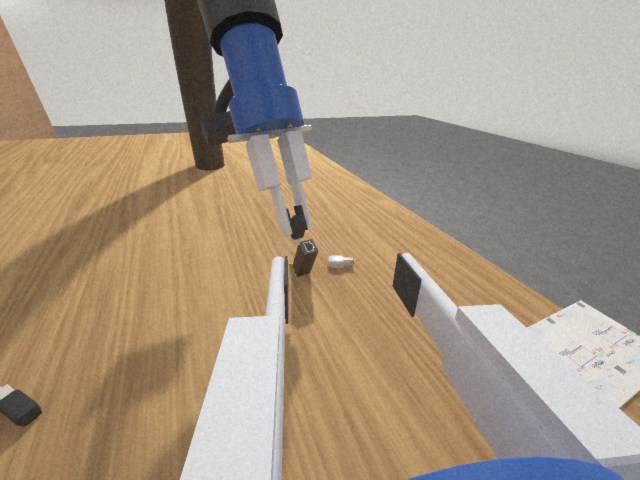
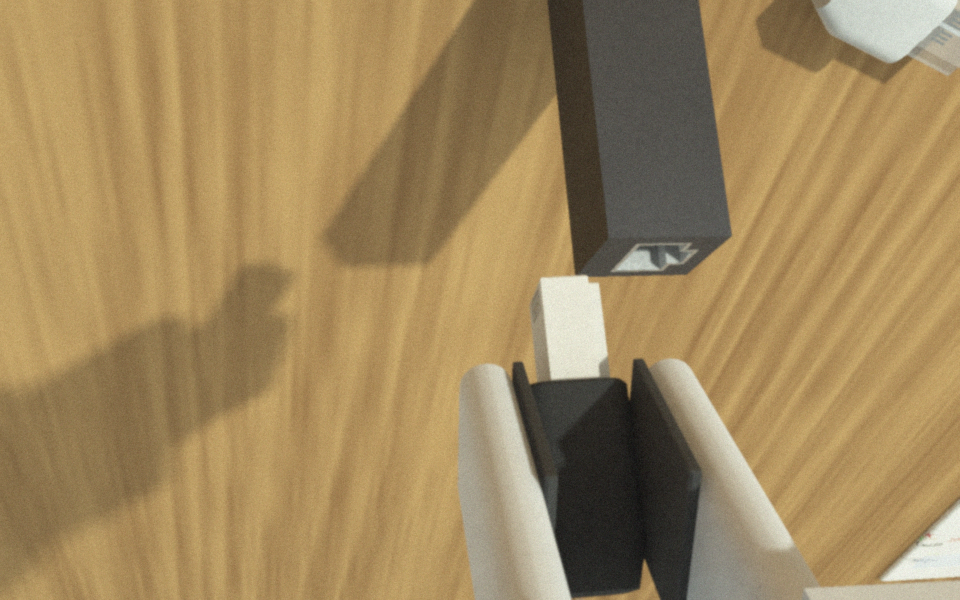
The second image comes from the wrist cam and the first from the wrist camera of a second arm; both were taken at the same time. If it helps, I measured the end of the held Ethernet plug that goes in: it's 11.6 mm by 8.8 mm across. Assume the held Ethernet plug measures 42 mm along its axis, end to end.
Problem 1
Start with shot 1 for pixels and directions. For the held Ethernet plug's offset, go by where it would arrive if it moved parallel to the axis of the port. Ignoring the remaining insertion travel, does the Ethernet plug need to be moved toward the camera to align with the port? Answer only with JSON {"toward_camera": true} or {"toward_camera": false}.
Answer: {"toward_camera": false}
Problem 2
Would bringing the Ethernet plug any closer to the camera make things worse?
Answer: Yes
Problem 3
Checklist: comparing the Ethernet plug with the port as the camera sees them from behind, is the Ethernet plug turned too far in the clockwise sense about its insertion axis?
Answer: No
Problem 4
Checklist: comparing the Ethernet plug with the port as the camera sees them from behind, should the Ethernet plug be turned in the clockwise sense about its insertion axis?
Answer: Yes
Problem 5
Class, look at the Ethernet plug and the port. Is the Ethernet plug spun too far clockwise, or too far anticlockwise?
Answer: anticlockwise
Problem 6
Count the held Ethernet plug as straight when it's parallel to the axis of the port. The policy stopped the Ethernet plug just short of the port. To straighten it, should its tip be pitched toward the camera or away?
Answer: Its tip should be pitched away from the camera.
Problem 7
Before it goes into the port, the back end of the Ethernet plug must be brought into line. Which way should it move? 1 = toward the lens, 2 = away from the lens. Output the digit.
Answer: 1
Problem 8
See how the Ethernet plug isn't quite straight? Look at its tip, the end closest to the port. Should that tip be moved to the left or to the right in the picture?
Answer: Left
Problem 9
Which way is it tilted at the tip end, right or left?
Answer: right
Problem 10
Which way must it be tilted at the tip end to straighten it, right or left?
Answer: left
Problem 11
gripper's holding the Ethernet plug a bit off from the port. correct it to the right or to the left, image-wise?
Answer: to the right
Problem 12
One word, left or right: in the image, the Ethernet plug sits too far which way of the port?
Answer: left
